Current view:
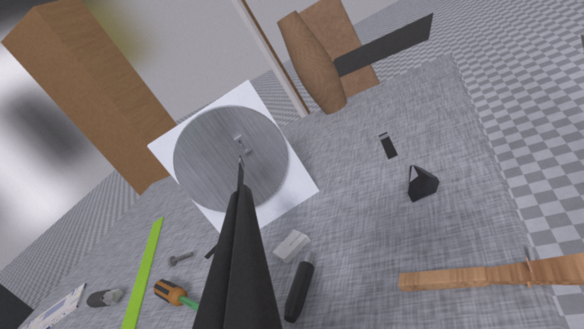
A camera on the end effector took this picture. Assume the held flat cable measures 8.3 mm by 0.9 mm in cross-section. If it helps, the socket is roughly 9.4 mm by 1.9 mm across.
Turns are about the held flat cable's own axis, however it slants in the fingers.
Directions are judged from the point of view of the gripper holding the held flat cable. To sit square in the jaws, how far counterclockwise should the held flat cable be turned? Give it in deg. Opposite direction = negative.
+26

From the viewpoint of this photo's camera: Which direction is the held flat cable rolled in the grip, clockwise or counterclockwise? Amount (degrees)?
26° clockwise
